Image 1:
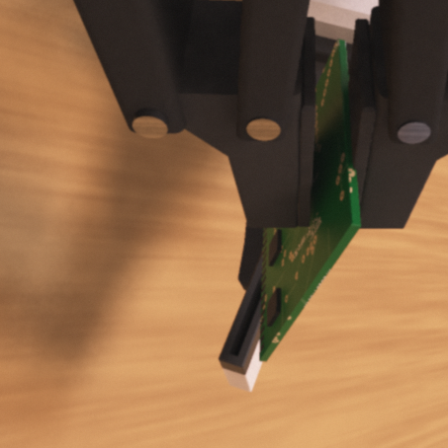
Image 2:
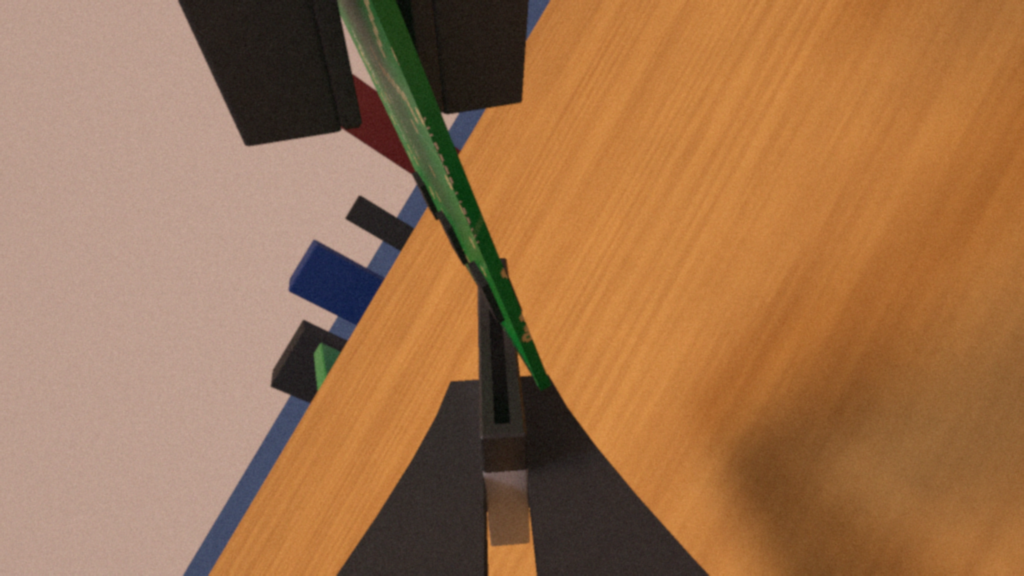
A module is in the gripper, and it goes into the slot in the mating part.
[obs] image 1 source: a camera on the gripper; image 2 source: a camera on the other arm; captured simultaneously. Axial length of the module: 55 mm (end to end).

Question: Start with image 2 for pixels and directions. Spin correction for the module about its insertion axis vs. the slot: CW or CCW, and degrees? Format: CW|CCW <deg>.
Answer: CW 18

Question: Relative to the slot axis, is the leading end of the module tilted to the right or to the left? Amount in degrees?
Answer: Right, 15°

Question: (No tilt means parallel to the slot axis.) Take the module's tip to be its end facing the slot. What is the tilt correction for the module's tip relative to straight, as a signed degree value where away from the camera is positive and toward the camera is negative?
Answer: -12°

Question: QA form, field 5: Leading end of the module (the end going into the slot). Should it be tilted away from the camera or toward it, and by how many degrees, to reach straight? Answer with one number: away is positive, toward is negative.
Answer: -12°

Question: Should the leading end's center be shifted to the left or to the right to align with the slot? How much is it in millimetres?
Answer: Right, 0.7 mm

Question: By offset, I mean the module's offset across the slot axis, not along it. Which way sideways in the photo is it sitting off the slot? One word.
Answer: left

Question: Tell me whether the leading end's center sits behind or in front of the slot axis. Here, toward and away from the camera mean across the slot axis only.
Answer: Behind

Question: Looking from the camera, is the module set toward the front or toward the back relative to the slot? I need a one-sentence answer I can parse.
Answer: It is set toward the back.

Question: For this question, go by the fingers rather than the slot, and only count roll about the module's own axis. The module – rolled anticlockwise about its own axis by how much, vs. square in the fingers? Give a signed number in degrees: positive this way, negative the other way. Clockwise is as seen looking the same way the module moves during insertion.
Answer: +1
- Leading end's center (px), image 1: [265, 274]
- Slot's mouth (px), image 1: [267, 270]
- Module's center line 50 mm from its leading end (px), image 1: [338, 138]
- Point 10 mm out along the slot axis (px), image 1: [264, 253]
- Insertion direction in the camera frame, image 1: [-0.05, 0.52, 0.85]
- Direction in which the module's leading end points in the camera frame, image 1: [-0.35, 0.58, 0.73]
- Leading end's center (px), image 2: [490, 298]
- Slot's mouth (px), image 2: [496, 326]
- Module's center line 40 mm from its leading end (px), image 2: [382, 61]
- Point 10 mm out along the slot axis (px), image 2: [492, 274]
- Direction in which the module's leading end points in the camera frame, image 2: [0.27, 0.68, 0.68]
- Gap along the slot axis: 4.0 mm
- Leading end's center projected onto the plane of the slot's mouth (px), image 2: [491, 317]
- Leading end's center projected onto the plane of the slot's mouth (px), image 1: [265, 280]
